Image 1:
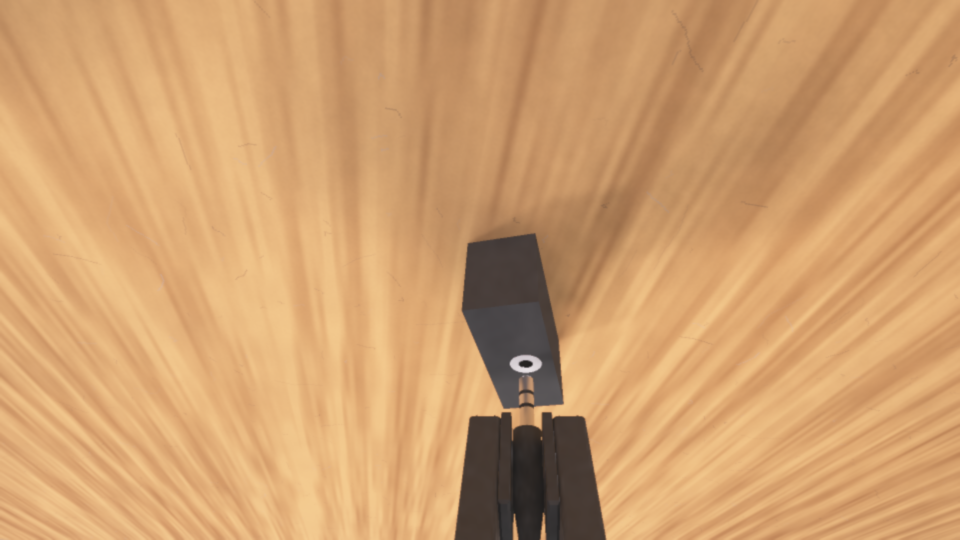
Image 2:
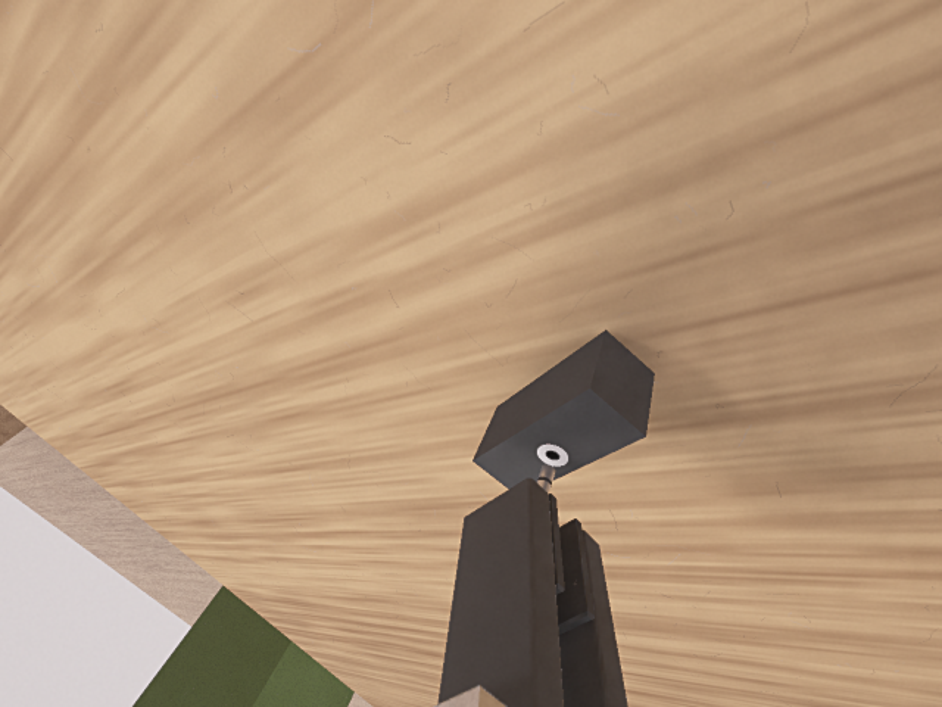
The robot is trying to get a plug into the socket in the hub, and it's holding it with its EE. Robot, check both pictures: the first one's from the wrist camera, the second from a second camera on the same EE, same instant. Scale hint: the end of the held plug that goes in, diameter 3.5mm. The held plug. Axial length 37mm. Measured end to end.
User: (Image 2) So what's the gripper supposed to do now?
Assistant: It's lined up and straight, so slide it straight in.
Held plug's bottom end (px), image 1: (526, 377)
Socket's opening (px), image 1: (525, 363)
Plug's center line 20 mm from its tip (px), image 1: (527, 456)
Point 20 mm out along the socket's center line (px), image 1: (527, 439)
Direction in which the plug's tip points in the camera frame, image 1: [0.05, -0.73, 0.69]
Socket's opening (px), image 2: (552, 455)
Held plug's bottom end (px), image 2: (548, 467)
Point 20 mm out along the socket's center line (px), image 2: (531, 522)
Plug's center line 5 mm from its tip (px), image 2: (543, 484)
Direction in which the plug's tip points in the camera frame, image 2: [0.34, -0.61, 0.72]
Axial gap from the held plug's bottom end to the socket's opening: 4.1 mm
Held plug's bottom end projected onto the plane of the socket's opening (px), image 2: (552, 455)
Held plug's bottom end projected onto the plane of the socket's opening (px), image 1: (525, 363)
